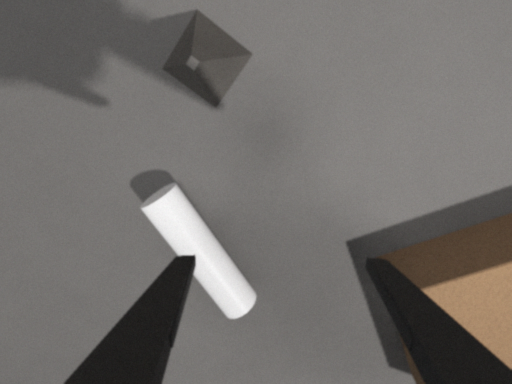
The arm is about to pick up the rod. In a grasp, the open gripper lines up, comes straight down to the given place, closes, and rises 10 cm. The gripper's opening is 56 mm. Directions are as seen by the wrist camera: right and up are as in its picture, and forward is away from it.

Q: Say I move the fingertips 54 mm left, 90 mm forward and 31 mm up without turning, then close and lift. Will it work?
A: No.
